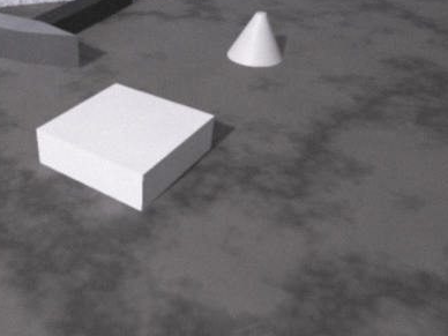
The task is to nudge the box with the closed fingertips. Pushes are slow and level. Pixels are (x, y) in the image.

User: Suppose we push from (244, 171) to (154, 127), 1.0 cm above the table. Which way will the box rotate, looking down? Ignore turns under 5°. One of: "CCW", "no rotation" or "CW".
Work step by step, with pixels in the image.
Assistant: In the image, it goes mostly left.
The center of mass is at (127, 139).
The push's line passes above the center of mass.
Pushing left, above the center of mass, turns it counterclockwise.
Answer: CCW
